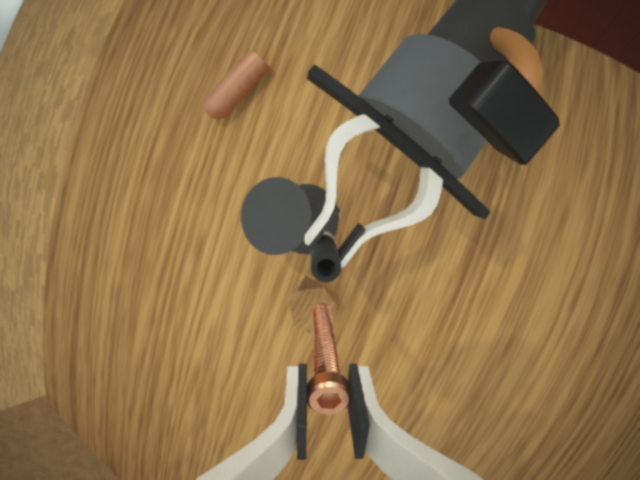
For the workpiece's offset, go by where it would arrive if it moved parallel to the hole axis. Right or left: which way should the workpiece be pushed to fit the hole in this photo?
It should be pushed to the right.

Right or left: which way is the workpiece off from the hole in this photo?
It's off to the left.

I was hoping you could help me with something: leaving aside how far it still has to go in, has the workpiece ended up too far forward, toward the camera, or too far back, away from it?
back
